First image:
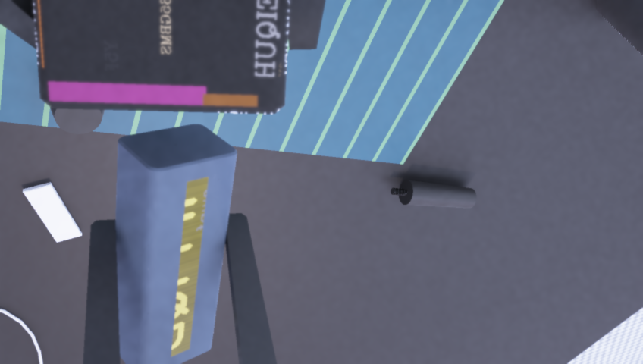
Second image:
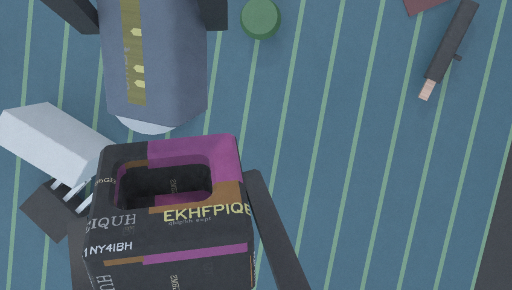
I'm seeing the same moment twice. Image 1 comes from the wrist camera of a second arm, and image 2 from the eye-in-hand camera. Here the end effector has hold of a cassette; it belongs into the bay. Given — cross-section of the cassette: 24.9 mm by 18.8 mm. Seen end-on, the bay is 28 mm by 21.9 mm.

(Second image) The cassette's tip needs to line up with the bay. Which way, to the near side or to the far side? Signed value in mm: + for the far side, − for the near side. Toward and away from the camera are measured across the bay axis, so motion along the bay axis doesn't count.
-11.3

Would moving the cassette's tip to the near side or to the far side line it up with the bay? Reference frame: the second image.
near side

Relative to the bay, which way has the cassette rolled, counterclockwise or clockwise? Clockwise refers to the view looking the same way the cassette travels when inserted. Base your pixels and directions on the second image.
clockwise

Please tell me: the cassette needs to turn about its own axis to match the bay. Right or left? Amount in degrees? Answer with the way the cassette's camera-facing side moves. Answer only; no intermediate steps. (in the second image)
34° right

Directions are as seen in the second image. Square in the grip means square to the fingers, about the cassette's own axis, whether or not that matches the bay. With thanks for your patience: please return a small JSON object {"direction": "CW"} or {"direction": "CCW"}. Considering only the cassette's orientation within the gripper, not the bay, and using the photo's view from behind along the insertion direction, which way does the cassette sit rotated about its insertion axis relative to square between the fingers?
{"direction": "CW"}

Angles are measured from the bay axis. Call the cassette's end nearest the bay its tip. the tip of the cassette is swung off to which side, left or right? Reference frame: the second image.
left

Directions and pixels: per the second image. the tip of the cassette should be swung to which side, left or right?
right

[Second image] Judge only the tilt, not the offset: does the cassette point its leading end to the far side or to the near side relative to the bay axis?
near side

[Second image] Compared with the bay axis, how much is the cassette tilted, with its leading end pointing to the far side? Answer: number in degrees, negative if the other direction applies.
-12

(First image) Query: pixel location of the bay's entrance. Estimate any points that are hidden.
[179, 88]

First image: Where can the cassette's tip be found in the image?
[178, 144]

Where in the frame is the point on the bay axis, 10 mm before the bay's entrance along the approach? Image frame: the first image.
[180, 132]

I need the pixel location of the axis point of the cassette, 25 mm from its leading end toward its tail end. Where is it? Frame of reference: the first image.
[171, 228]

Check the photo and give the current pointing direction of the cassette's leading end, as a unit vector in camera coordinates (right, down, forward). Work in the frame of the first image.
[0.18, -0.86, -0.47]

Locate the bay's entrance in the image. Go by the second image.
[163, 177]

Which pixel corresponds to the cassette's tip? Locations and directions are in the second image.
[158, 111]

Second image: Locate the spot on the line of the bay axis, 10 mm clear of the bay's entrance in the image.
[158, 150]

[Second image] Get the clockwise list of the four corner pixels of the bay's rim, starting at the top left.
[117, 159], [208, 149], [213, 196], [111, 208]

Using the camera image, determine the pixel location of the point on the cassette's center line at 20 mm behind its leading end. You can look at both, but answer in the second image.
[154, 43]

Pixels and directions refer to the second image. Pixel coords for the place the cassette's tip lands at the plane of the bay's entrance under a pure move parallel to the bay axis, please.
[165, 153]

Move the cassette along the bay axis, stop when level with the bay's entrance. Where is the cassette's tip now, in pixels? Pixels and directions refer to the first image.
[178, 81]
